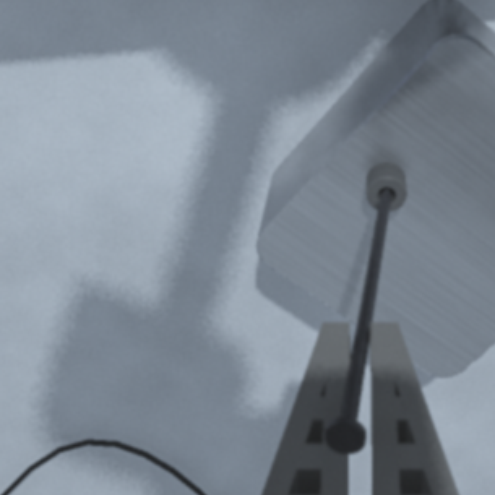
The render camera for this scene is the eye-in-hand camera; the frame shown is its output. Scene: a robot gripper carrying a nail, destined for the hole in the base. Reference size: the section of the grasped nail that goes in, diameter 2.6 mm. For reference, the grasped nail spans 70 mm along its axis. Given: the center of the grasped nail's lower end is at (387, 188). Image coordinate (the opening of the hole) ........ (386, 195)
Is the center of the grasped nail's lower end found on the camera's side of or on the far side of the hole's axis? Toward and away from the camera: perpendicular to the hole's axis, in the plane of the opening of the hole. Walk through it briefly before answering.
Tip at (387, 188), hole at (386, 195)
Gap along the axis ≈ 1.5 mm
Pushed straight in, it lands at (386, 185)
Its miss has a component of 10.1 px towards the camera
Scale that way ≈ 3.98 px/mm
Offset = 10.1 / 3.98 = 2.5 mm
Final answer: camera's side
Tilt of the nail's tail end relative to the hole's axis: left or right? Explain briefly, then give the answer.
Tip at (387, 188)
50 mm back along its center line: (361, 340)
If it were straight, that would be at (397, 344)
The difference has a component of 35.8 px left
At about 6.4 px/mm, that's 35.8 / 6.4 = 5.6 mm
Its tail end leans asin(5.6 / 50) = 6° that way, so its tip points right
Final answer: left
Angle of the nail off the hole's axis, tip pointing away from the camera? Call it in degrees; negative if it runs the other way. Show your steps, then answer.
If it were straight, the nail would be seen about 29° from end-on
It's seen about 29° from end-on
Its tail end leans 29 - 29 = 0°
Final answer: 0
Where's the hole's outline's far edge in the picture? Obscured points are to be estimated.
(387, 203)
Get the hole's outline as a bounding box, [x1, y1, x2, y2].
[377, 186, 396, 203]
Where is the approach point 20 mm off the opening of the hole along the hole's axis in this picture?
(390, 245)
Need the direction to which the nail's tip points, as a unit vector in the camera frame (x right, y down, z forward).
[0.11, -0.40, 0.91]
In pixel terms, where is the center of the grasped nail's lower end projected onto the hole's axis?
(387, 198)
